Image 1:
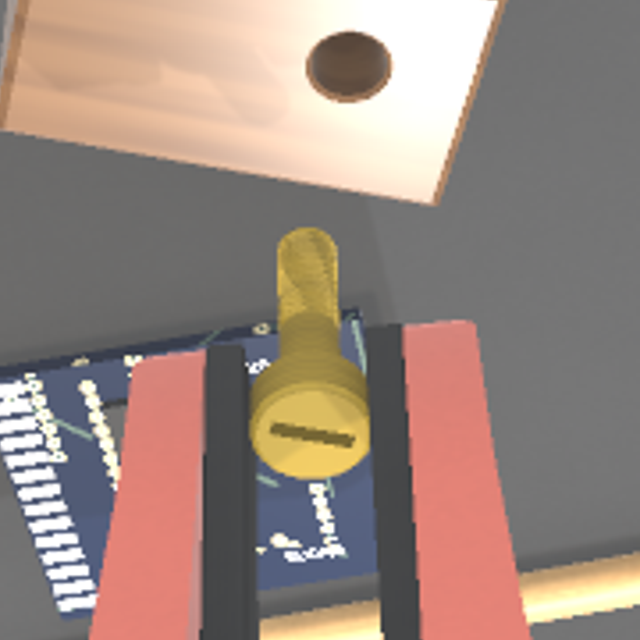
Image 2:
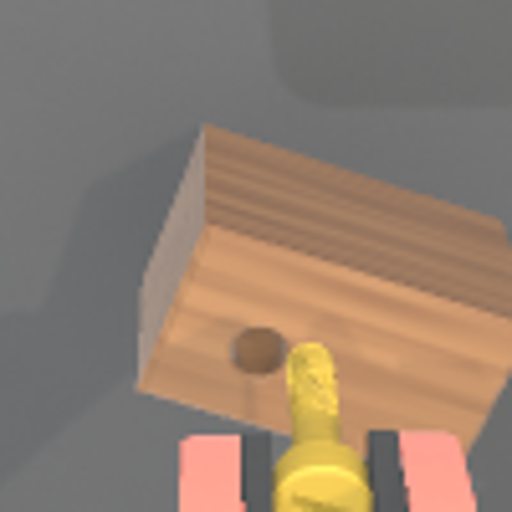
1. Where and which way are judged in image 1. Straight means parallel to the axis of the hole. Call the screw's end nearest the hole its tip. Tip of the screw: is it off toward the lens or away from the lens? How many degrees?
Away from the lens, 3°
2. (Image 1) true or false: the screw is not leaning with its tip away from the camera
false
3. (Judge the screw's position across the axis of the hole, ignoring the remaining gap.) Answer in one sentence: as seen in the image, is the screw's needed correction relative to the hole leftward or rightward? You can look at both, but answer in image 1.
Its needed correction is rightward.
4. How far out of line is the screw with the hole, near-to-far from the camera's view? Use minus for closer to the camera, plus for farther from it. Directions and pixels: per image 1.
+6.6 mm
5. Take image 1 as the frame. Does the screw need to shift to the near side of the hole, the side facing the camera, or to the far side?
near
